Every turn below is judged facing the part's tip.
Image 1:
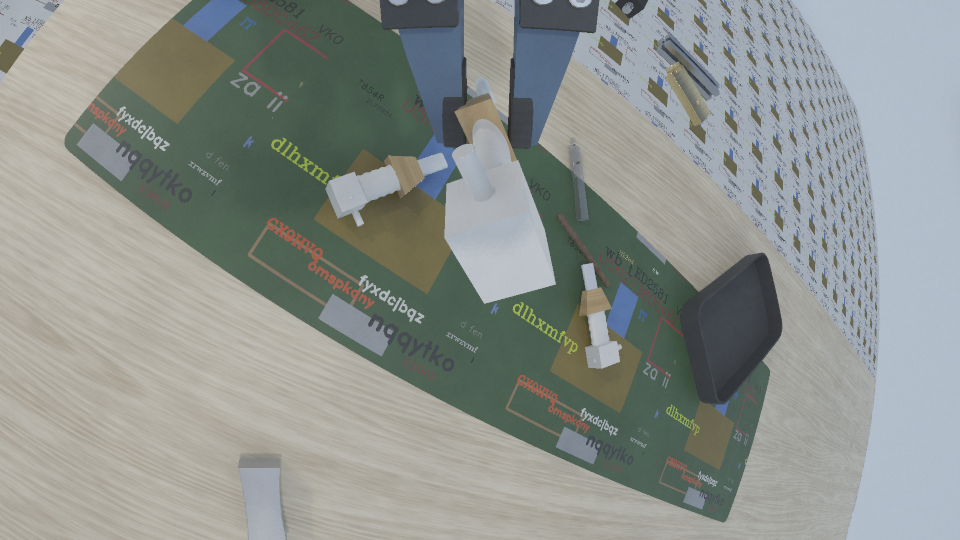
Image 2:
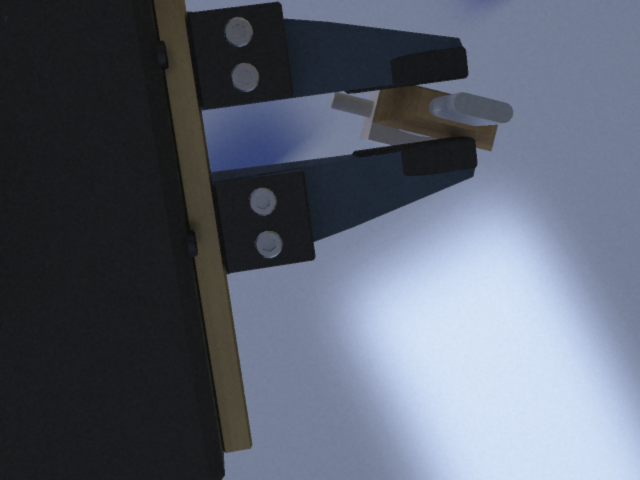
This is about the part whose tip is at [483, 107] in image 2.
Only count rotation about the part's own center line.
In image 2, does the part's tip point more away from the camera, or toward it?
toward
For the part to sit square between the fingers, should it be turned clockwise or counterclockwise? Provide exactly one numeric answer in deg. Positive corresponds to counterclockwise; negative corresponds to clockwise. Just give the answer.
+21.2
